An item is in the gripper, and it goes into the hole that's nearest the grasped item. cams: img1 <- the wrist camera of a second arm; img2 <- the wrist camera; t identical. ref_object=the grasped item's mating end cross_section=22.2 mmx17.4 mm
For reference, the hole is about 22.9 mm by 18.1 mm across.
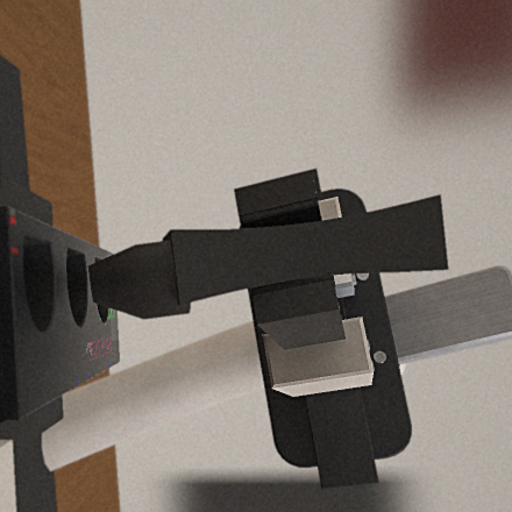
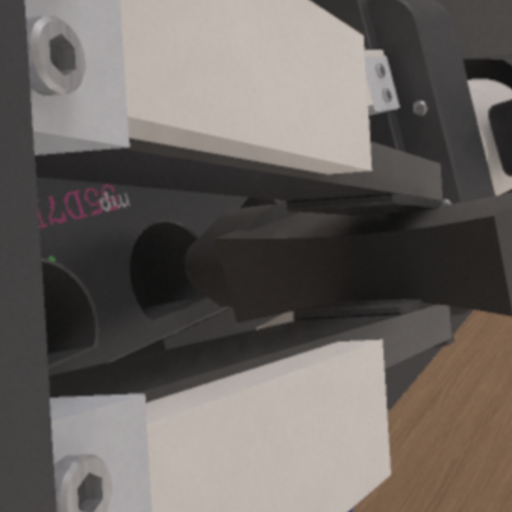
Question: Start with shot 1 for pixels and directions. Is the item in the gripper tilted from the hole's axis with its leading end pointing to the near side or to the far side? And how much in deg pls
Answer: Near side, 9°

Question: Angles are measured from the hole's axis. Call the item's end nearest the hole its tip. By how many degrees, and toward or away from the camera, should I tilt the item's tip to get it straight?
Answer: 9 degrees, away from the camera.

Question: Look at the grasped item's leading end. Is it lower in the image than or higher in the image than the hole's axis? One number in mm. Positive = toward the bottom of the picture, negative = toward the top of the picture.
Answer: 0.2

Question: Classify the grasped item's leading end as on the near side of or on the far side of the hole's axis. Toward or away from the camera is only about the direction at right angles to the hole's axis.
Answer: Near side

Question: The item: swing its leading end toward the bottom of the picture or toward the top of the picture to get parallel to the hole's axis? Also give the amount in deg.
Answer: Up, 4°
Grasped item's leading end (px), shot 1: x=90, y=279
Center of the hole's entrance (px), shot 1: x=78, y=279
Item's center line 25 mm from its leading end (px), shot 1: x=194, y=265
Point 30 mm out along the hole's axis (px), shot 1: x=200, y=272
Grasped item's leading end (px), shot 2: x=205, y=265
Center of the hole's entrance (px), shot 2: x=175, y=276
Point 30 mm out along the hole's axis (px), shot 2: x=298, y=251
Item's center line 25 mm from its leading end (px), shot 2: x=297, y=259
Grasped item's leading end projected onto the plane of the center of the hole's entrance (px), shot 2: x=190, y=268
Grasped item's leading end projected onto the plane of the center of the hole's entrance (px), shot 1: x=73, y=280

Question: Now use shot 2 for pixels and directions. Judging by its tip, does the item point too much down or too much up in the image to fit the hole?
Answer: up

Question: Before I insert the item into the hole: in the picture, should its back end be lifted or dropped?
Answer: Lifted
